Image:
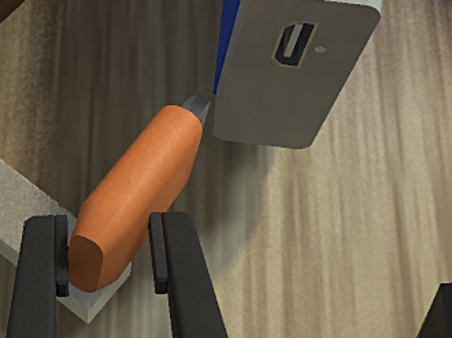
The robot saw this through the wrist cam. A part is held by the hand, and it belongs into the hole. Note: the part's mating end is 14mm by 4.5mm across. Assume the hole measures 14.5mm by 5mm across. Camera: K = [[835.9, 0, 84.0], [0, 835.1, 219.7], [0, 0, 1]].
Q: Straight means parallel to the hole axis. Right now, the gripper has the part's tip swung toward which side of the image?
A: Right
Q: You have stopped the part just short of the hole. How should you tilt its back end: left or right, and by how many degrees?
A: Right, 18°
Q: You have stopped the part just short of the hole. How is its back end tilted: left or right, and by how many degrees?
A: Left, 18°
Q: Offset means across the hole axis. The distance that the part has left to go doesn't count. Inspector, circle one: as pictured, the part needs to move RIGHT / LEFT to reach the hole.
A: Right
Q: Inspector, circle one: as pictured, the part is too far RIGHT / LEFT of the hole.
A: Left
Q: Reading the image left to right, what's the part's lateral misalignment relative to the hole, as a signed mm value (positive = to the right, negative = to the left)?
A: -18 mm
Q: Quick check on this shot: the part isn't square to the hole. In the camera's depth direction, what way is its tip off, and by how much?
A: Away from the camera, 26°
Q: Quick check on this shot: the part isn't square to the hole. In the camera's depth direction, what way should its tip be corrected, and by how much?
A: Toward the camera, 26°
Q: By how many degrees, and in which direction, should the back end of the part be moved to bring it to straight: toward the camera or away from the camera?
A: 26°, away from the camera
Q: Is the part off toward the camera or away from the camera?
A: away from the camera
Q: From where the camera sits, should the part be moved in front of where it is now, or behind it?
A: in front
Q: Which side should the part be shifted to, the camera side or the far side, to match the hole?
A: The camera side, 10 mm.
